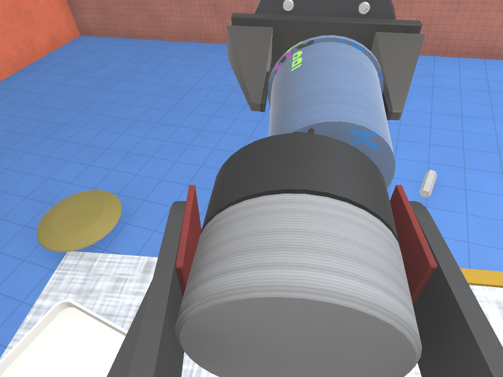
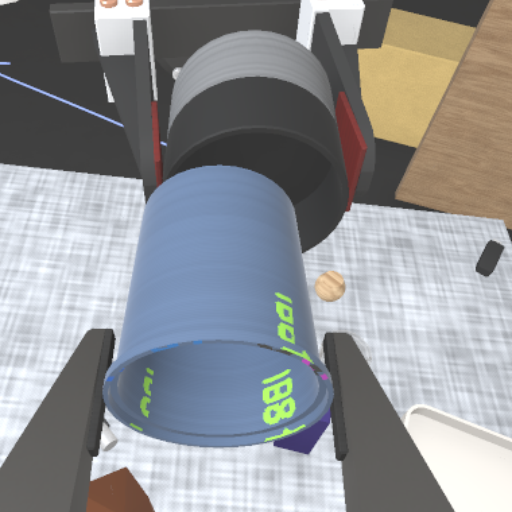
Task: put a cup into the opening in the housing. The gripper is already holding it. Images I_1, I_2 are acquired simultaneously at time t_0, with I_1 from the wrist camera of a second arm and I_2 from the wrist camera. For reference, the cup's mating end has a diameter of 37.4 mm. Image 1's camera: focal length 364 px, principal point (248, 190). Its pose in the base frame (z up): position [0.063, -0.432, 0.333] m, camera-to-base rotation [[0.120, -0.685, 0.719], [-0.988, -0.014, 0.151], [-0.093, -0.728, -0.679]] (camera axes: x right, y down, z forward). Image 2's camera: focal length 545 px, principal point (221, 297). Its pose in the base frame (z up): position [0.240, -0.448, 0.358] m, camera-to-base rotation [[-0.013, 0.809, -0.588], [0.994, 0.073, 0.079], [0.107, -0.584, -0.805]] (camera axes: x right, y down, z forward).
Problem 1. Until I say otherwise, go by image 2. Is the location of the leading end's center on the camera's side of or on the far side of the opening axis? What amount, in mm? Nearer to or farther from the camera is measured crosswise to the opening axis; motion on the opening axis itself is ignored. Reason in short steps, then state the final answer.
Image 2: leading end at (219, 226), opening at (254, 205)
Image 1: leading end at (329, 173), opening at (297, 202)
Let g be the gap along the axis, d the offset away from image 2's camera, and s the offset to the right in image 2
s ≈ -8.9 mm
In image 2 it looks 4.7 mm out along the axis: 0.69 g + 0.72 d + 0.03 s = 4.7
In image 1 it looks 9.0 mm out along the axis: 0.71 g - 0.69 d + 0.08 s = 9.0
Solving: g = 10.6 mm, d = -3.2 mm
Final answer: 3.2 mm to the camera's side
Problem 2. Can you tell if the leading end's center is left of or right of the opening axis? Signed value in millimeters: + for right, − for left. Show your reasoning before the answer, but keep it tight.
Leading end at (219, 226), opening at (254, 205)
Gap along the axis ≈ 10.5 mm
Pushed straight in, it lands at (219, 196)
Its miss has a component of 34.3 px left
Scale that way ≈ 3.87 px/mm
Offset = 34.3 / 3.87 = 8.9 mm
Final answer: -8.9
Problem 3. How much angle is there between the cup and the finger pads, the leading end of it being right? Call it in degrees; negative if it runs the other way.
-1
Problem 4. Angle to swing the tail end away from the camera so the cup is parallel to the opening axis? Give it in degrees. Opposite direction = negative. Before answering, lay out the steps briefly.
Leading end at (219, 226)
30 mm back along its center line: (218, 327)
If it were straight, that would be at (217, 329)
The difference has a component of 1.8 px towards the camera
At about 2.6 px/mm, that's 1.8 / 2.6 = 0.7 mm
Its tail end leans asin(0.7 / 30) = 1° that way, so its leading end points away from the camera
Final answer: 1
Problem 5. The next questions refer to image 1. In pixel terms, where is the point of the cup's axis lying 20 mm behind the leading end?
(326, 133)
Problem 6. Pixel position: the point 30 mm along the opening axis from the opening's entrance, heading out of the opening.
(299, 140)
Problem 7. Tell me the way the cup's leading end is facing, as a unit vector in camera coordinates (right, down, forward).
[-0.11, 0.71, -0.70]
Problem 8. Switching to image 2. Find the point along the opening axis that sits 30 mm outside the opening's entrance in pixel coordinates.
(257, 297)
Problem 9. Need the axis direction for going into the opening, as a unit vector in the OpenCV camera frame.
[0.01, -0.80, 0.60]
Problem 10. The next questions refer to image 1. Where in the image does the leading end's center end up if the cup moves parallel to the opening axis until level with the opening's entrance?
(330, 198)
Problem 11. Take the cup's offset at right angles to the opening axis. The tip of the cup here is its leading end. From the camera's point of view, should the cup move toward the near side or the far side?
Toward the far side.
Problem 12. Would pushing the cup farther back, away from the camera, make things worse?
No
